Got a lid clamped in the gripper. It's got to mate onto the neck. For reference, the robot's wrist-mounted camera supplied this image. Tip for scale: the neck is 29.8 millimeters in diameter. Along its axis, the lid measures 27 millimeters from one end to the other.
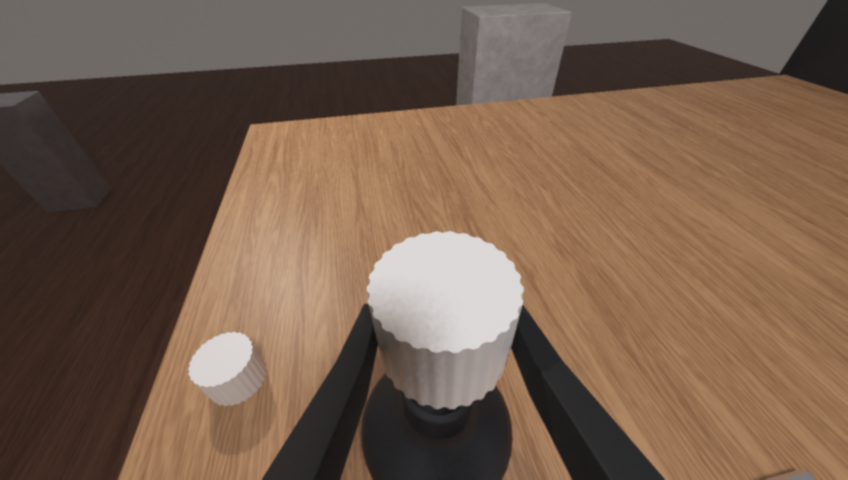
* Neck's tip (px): (438,383)
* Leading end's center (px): (443,344)
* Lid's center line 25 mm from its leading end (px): (444,287)
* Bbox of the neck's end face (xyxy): [402, 350, 474, 421]
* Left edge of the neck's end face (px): (402,380)
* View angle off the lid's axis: 31 degrees
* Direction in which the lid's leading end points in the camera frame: [0.03, 0.74, 0.67]
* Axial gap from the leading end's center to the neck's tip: 46.0 mm
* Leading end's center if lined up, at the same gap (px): (441,315)
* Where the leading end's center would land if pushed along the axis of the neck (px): (439,408)
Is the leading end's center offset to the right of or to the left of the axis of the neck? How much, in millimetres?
Right, 1.1 mm
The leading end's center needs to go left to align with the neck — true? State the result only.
Yes
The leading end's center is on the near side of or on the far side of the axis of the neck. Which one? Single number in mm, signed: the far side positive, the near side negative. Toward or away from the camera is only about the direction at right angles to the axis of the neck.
-9.6
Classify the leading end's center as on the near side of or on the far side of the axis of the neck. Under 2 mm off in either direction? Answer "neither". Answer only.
Near side
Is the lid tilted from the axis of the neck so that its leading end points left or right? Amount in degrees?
Right, 1 degree
